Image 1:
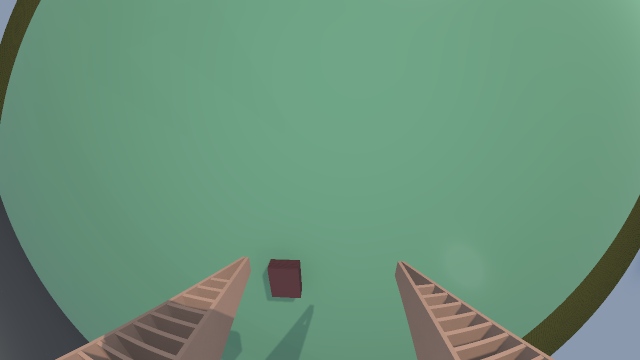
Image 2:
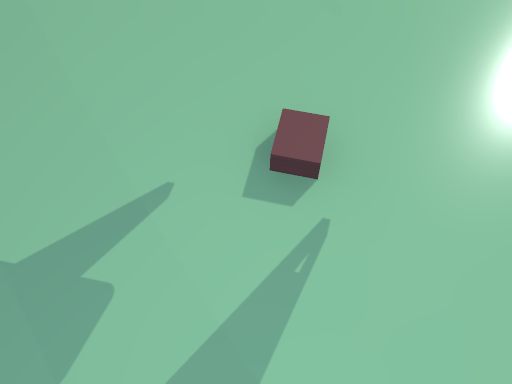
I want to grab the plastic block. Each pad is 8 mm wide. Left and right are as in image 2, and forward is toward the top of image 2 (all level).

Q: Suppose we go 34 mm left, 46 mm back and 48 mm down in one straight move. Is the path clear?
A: Yes
